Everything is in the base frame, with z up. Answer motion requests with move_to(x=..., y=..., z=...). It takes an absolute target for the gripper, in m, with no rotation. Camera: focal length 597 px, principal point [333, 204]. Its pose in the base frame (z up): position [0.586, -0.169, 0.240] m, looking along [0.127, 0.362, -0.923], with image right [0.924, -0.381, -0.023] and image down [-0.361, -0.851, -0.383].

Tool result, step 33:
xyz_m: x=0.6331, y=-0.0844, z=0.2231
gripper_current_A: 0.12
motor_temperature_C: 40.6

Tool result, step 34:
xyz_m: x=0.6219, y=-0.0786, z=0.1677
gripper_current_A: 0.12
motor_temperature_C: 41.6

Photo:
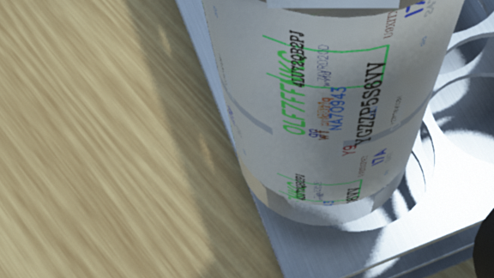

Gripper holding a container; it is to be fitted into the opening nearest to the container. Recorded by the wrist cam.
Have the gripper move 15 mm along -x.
move_to(x=0.6069, y=-0.0786, z=0.1677)

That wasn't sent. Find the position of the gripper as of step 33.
x=0.6331, y=-0.0844, z=0.2231

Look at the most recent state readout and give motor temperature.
41.6 C
